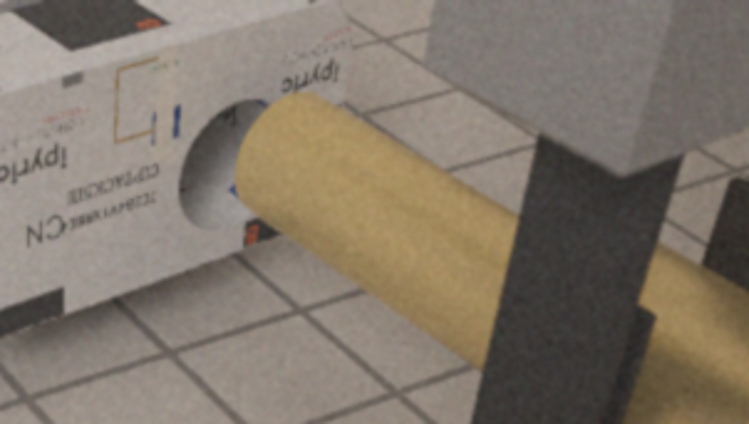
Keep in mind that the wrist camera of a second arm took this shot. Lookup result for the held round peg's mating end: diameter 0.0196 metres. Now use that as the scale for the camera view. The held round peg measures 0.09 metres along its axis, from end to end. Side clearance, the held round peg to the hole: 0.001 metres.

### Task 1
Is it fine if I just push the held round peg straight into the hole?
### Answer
No. Move the held round peg 5.7 mm toward the bottom of the picture. Then slide it straight in.
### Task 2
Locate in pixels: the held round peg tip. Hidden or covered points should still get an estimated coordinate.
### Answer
(285, 154)
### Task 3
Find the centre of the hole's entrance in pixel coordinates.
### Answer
(233, 166)
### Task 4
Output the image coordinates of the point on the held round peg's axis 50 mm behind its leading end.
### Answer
(527, 311)
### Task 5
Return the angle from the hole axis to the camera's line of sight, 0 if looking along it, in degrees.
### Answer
48 degrees
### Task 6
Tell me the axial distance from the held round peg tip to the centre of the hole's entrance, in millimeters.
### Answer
7.8 mm
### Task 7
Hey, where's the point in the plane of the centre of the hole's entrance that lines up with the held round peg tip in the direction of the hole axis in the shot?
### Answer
(253, 133)
